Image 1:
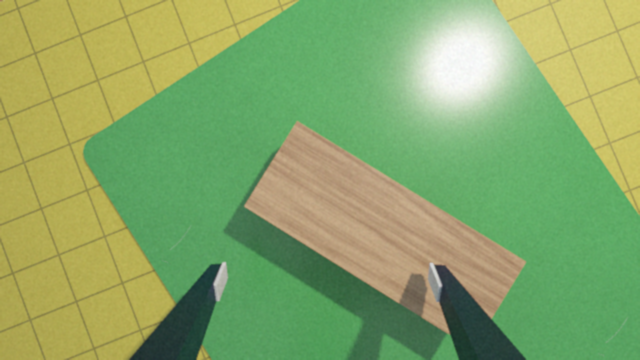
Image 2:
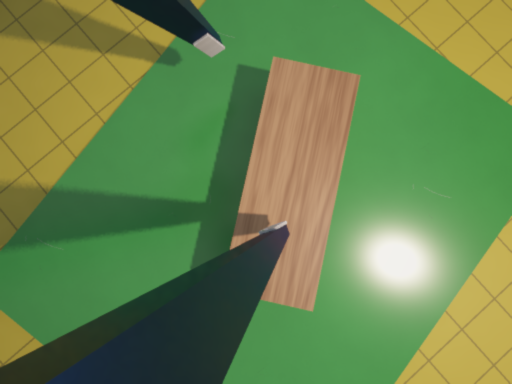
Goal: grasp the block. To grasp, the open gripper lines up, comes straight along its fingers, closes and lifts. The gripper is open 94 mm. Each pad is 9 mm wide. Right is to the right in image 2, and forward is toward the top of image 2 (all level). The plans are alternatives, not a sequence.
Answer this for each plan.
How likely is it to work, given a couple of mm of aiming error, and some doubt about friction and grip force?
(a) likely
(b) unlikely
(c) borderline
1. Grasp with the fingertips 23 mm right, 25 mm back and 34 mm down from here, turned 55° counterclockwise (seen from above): a
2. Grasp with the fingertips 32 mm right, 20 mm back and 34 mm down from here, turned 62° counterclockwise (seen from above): a
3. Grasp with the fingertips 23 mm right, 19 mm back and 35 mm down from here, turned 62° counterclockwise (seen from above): a
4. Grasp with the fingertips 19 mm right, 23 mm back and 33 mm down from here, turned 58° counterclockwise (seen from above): a
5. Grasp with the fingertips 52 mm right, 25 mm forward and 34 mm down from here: b
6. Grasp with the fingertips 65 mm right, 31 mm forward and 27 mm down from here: b
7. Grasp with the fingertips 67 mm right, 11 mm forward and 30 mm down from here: b
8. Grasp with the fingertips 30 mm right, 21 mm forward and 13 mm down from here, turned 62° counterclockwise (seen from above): a
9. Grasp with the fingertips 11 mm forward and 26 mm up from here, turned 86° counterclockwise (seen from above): b
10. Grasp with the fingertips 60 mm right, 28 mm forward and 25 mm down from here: b
